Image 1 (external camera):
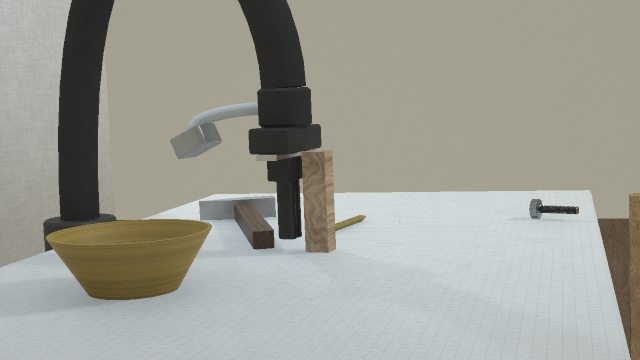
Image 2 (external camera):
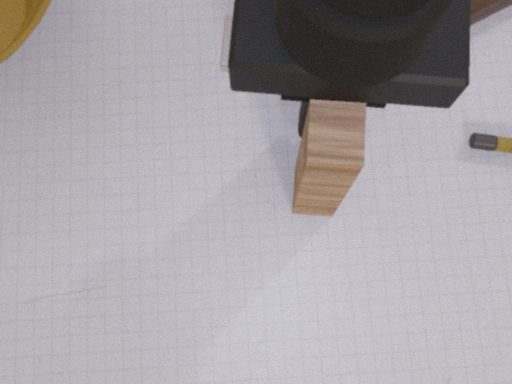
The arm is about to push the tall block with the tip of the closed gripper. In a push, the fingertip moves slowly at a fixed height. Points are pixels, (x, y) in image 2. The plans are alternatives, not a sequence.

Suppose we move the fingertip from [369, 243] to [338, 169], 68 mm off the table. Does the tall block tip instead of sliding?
Yes.

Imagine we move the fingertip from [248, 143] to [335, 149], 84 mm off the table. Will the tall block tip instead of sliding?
Yes
